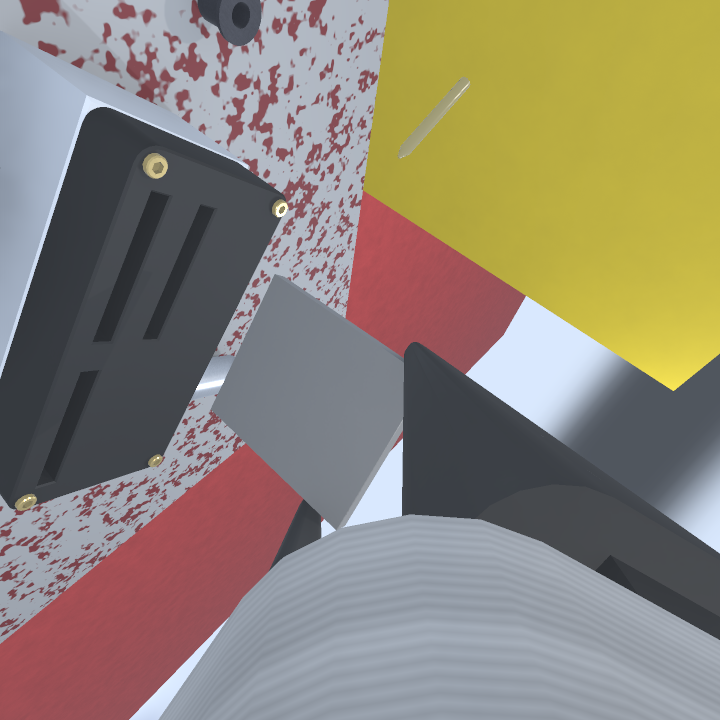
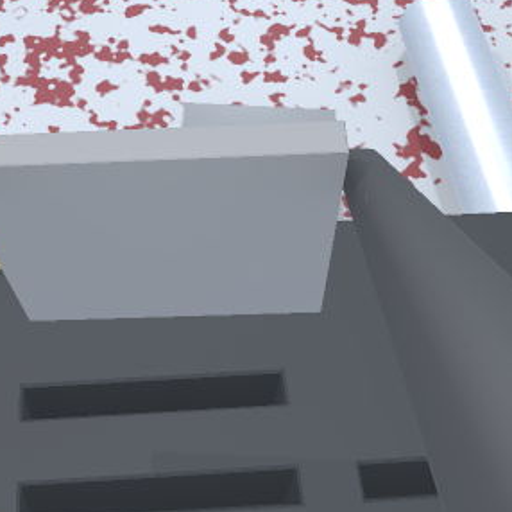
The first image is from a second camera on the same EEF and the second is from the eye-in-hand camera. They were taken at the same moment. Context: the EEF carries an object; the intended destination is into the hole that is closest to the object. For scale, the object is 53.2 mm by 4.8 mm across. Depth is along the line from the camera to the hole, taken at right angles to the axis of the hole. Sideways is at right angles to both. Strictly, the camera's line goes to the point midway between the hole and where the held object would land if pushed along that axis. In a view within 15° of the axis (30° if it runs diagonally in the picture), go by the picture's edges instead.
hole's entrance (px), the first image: [178, 277]
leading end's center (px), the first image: [246, 344]
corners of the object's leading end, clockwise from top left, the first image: [274, 273], [283, 276], [220, 408], [210, 408]
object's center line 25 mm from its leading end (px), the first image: [295, 384]
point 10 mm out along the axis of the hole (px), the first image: [195, 293]
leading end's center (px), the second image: [173, 304]
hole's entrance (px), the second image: [154, 395]
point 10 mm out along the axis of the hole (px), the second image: [154, 376]
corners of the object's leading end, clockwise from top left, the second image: [32, 295], [317, 286], [320, 312], [30, 321]
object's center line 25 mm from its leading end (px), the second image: [164, 252]
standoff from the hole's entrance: 36 mm
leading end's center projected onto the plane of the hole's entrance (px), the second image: [170, 378]
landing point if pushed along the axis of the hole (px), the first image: [181, 287]
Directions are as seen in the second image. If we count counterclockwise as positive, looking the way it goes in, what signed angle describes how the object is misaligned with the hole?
-3°
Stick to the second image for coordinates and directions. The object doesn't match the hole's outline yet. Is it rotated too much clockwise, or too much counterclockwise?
It's rotated too much clockwise.
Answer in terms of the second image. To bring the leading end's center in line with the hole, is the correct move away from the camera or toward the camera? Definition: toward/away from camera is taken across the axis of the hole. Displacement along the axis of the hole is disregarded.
toward
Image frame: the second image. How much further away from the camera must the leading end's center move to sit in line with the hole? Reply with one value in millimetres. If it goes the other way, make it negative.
-4
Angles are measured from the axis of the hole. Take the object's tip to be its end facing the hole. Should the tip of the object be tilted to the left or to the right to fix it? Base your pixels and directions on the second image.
The tip should be tilted to the left.
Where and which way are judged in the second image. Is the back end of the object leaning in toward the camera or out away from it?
toward
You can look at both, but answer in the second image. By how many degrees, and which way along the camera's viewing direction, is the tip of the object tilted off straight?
6° away from the camera
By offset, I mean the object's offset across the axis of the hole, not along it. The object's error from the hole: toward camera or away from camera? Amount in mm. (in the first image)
Away from camera, 5 mm.
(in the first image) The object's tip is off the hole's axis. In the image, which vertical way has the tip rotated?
Down
